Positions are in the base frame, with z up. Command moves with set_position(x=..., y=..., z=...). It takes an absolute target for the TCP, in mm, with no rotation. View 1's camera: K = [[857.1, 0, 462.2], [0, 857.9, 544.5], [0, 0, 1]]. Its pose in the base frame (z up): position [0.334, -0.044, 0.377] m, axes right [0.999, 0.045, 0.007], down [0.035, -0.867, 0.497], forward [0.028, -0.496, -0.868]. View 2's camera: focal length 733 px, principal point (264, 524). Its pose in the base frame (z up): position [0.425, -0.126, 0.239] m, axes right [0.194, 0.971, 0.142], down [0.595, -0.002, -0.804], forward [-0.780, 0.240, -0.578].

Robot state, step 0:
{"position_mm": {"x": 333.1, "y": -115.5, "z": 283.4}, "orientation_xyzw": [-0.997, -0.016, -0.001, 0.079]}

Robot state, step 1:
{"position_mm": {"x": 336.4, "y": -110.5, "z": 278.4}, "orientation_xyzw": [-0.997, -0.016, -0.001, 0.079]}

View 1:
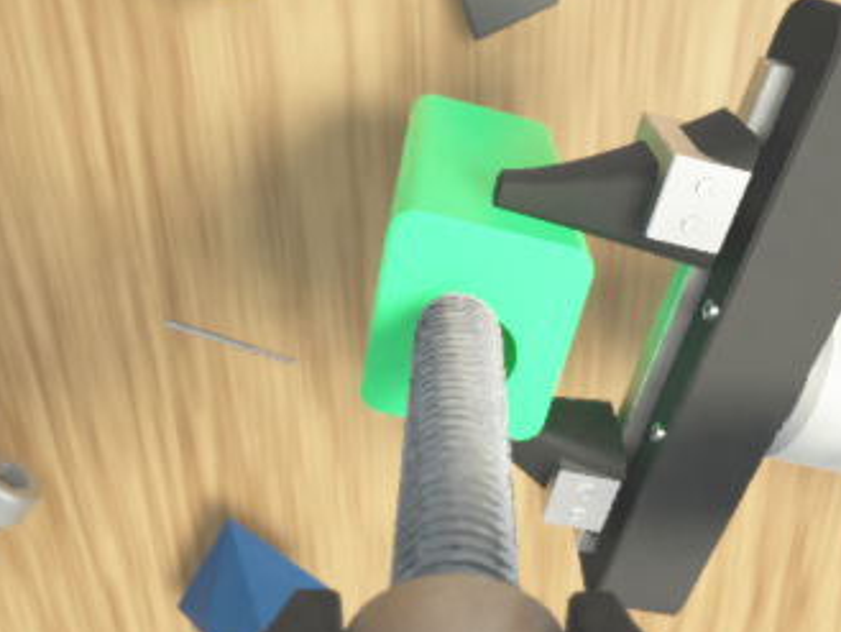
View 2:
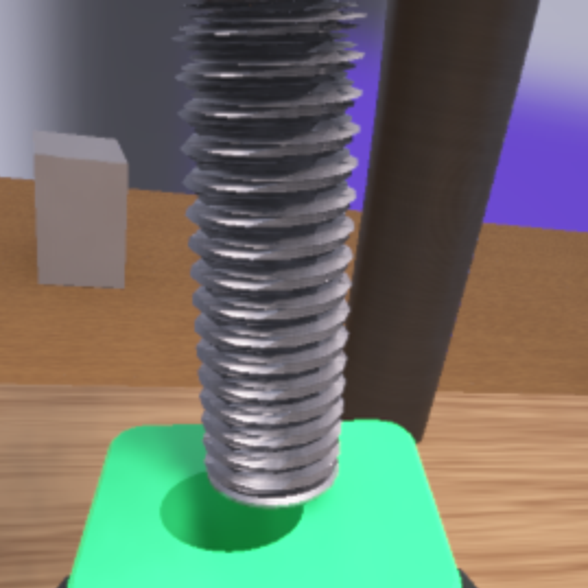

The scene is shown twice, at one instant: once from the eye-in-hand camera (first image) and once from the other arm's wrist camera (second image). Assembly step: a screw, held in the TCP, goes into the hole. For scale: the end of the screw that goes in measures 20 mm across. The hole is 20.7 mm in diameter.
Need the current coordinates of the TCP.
{"x": 336.4, "y": -110.5, "z": 278.4}

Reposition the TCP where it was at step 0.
set_position(x=333.1, y=-115.5, z=283.4)

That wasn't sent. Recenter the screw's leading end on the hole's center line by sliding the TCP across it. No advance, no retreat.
set_position(x=340.6, y=-117.2, z=277.3)
